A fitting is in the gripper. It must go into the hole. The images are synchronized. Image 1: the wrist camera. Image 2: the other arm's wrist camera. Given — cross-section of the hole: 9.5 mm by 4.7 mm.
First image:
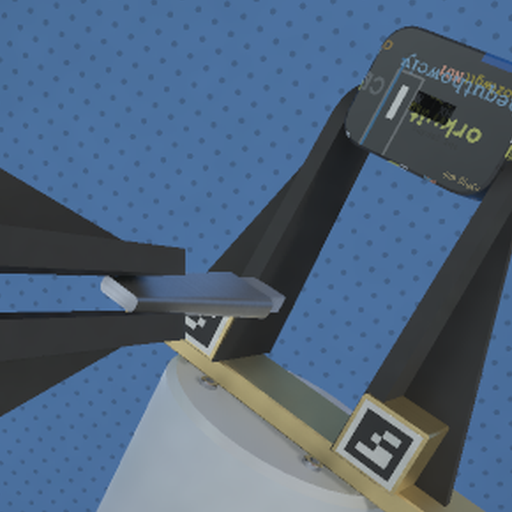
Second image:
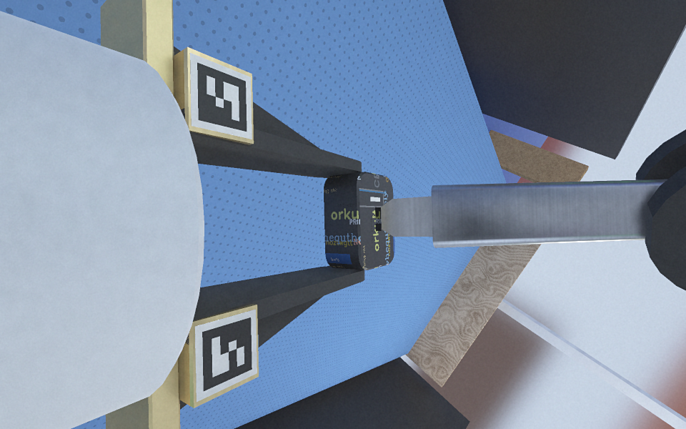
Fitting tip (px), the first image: (273, 294)
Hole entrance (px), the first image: (431, 108)
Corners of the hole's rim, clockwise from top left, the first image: (418, 90), (456, 106), (445, 126), (407, 109)
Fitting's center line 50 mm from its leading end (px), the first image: (131, 293)
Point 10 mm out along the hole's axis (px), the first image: (417, 99)
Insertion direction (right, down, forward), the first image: [0.62, 0.01, 0.79]
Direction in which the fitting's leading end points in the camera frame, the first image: [0.62, 0.01, 0.79]
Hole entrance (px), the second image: (378, 219)
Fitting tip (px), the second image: (383, 218)
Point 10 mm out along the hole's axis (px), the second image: (401, 218)
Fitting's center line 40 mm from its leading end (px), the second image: (606, 211)
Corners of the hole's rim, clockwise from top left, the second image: (375, 207), (380, 207), (381, 230), (375, 231)
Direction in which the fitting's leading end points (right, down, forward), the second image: [-0.82, 0.03, 0.58]
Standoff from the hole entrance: 28 mm
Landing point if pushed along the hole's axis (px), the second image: (294, 220)
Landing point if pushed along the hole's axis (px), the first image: (327, 295)

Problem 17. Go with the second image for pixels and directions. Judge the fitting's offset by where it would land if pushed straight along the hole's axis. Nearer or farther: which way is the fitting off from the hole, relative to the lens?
Nearer

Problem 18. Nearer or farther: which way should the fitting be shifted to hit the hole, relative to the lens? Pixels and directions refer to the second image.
Farther

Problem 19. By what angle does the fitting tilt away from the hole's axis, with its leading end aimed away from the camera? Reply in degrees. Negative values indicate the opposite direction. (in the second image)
0

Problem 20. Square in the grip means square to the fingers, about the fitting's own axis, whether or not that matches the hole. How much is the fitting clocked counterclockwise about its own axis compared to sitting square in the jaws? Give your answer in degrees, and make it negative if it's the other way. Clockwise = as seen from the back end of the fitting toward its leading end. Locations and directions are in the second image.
-30

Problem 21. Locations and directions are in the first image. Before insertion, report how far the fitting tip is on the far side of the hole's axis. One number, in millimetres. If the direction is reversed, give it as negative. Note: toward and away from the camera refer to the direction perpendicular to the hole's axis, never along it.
+11
